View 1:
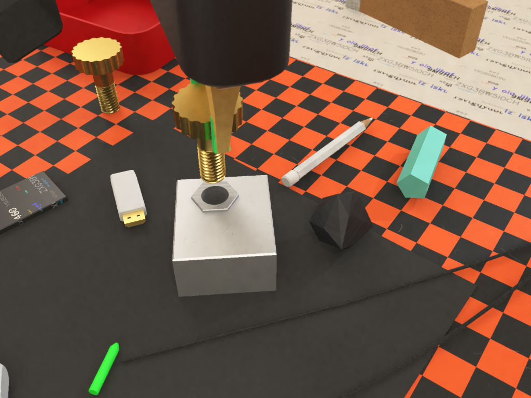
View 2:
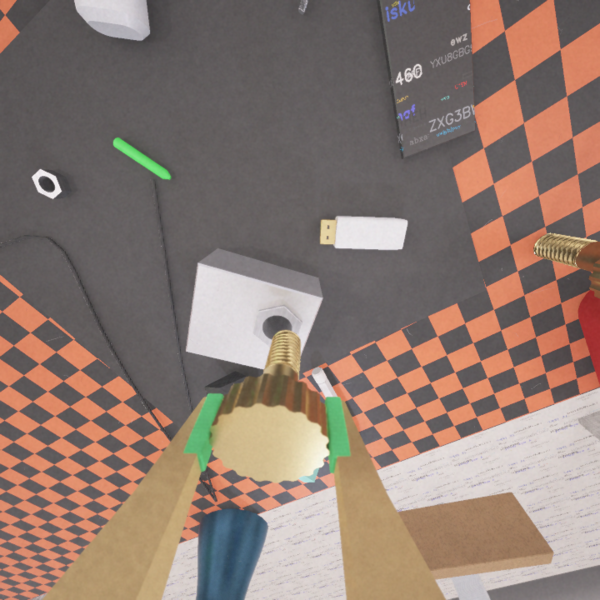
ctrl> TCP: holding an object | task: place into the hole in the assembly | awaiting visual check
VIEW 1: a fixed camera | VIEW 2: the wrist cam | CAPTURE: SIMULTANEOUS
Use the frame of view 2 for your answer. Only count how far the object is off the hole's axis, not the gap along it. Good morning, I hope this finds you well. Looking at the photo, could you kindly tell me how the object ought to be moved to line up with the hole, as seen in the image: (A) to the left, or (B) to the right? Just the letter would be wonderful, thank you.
A
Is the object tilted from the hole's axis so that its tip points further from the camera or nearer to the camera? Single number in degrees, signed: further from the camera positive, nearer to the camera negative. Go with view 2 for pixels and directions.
-1
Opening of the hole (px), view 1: (214, 195)
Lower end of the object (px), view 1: (212, 175)
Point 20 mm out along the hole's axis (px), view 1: (212, 170)
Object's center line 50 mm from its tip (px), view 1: (208, 110)
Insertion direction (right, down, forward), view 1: [0.01, 0.72, 0.69]
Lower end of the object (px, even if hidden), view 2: (286, 341)
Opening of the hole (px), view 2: (277, 328)
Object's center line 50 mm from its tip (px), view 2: (271, 429)
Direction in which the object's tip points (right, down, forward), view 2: [0.04, -0.41, 0.91]
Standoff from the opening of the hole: 0.011 m
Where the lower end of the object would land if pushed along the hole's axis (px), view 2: (287, 330)
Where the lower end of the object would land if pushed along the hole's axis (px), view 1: (214, 188)
